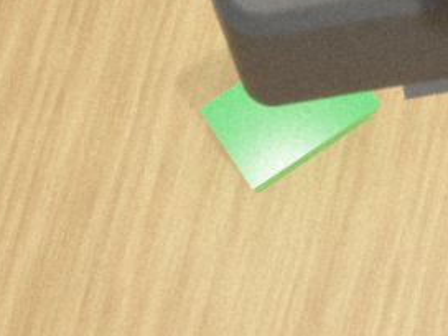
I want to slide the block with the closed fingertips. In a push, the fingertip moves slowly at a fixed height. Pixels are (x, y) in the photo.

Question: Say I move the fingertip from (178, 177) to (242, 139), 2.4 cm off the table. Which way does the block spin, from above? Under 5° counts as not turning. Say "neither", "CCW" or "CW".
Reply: neither
